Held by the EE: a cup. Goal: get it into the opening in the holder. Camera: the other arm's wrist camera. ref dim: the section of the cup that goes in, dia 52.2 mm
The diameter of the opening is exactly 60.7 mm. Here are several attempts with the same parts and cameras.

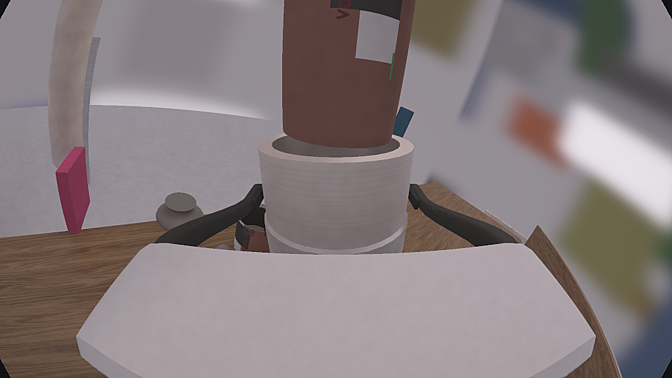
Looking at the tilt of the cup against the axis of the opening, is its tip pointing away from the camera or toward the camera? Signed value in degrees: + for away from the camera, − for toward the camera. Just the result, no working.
+5.8

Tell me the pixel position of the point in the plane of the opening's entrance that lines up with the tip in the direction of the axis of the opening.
(337, 139)

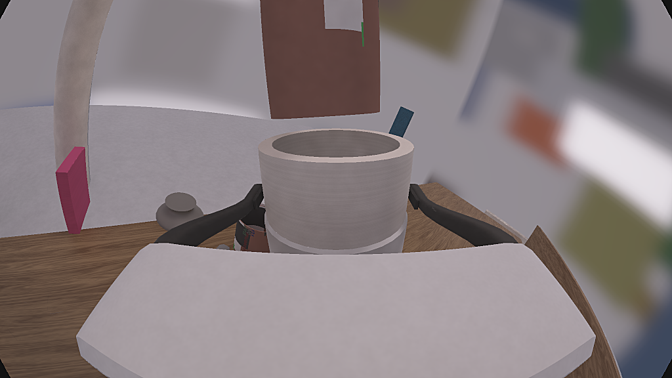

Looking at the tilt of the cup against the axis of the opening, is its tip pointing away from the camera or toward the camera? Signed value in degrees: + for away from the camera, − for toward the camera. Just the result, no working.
-2.1

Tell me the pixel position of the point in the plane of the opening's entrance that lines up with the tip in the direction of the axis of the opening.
(325, 138)

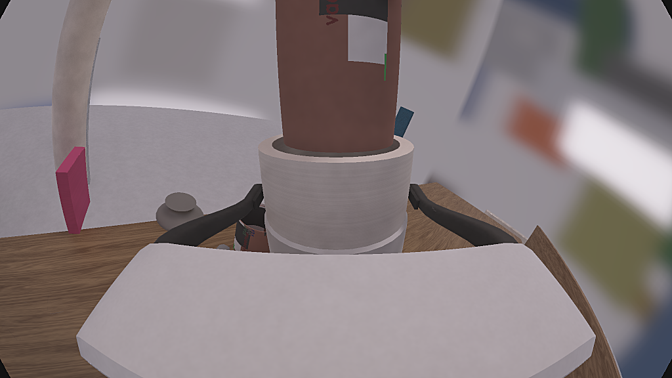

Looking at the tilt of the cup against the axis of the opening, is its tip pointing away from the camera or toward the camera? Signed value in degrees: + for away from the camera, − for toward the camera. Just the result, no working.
0.0

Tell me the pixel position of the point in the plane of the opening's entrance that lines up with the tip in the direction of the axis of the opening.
(338, 139)

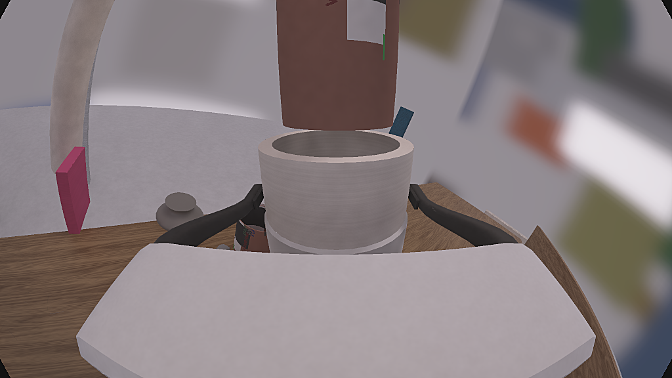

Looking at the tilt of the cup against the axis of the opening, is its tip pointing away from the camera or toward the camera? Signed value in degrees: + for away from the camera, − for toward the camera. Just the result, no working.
0.0

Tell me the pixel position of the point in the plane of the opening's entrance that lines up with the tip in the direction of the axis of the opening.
(337, 139)

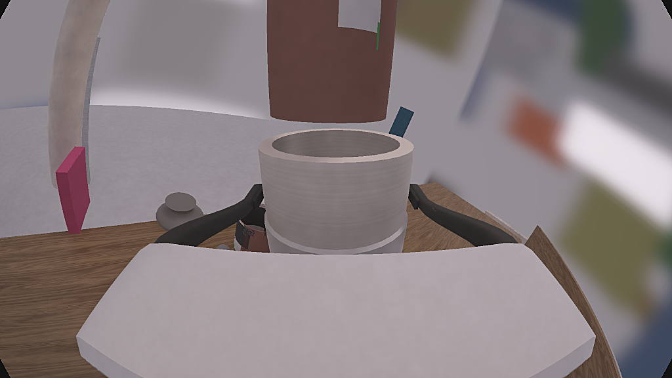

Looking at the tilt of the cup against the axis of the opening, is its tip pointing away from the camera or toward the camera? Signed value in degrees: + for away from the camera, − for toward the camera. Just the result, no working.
+2.5

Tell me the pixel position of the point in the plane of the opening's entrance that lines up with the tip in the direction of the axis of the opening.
(328, 141)

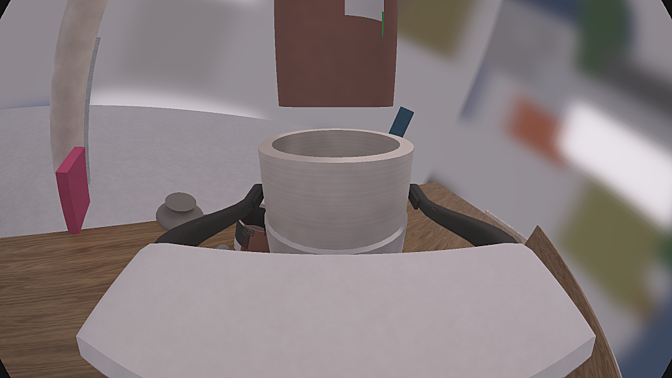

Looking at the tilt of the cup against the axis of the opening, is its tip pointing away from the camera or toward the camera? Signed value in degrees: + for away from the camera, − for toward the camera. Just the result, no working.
0.0

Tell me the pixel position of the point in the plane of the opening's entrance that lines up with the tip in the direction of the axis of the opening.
(336, 140)

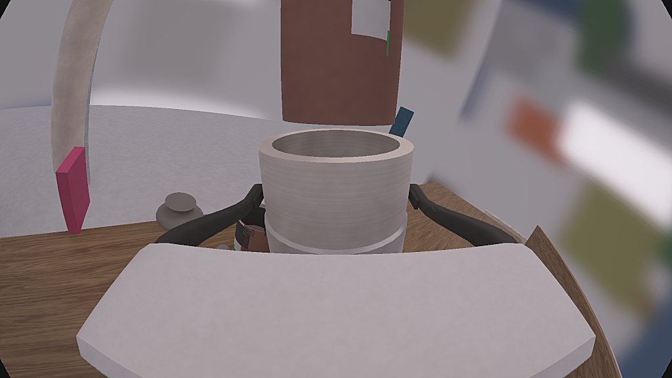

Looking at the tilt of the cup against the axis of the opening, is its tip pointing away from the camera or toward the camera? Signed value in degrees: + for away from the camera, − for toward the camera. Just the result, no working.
-1.6

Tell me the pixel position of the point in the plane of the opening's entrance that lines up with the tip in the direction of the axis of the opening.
(338, 139)

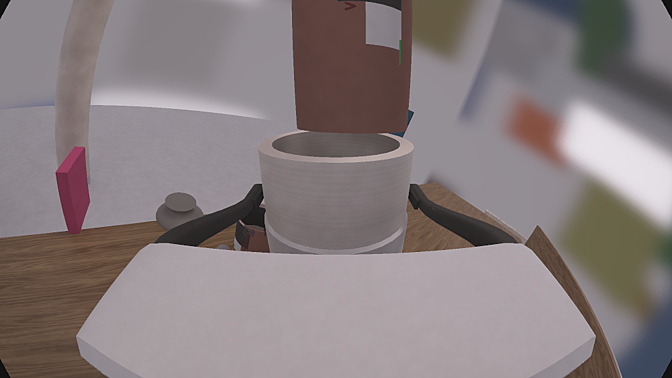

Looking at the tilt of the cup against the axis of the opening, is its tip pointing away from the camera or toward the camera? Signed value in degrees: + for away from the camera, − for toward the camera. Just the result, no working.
-2.8

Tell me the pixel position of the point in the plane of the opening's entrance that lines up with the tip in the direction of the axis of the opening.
(351, 139)
